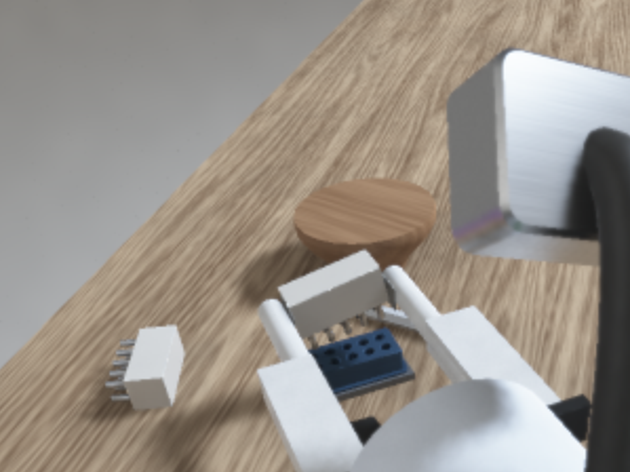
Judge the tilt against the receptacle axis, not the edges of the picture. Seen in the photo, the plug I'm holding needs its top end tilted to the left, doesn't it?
No
